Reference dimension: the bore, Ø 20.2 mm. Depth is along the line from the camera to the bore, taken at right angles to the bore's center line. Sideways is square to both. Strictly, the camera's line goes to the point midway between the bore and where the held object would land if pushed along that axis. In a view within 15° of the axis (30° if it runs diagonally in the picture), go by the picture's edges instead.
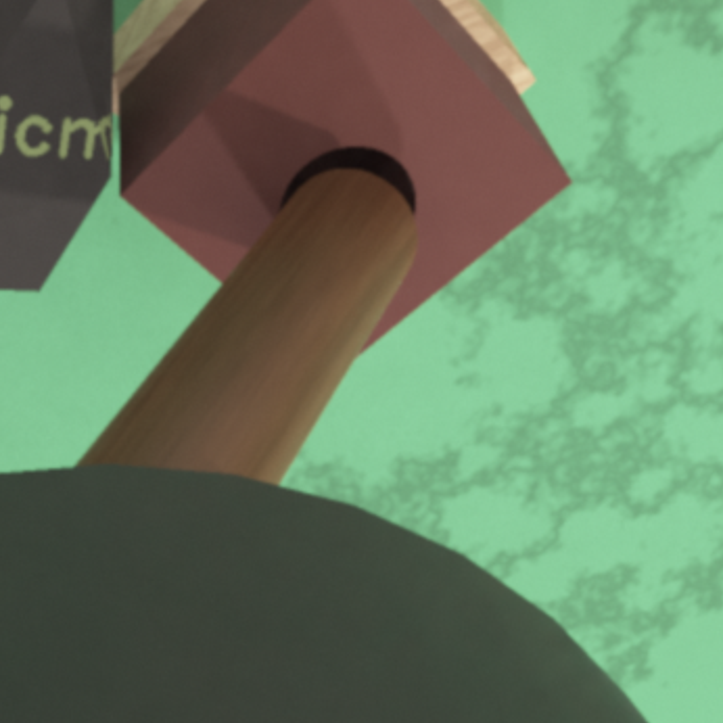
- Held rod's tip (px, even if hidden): [352, 231]
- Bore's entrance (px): [347, 211]
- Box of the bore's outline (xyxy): [279, 146, 416, 272]
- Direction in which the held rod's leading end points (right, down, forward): [0.43, -0.61, 0.67]
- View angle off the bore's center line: 29°
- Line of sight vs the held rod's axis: 30°
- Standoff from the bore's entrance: 3.9 mm
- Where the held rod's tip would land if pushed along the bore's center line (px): [348, 219]
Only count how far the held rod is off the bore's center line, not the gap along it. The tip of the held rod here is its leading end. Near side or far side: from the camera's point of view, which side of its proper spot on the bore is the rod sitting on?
Far side
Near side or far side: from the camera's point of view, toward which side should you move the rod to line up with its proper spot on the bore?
Near side
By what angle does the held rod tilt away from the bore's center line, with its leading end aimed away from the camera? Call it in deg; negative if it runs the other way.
+10
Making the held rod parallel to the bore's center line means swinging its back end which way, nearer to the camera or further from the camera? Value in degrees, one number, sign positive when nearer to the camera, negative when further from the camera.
-10
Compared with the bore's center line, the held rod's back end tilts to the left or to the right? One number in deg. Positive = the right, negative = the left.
-23
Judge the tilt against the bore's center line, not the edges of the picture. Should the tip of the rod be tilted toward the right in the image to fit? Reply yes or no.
no
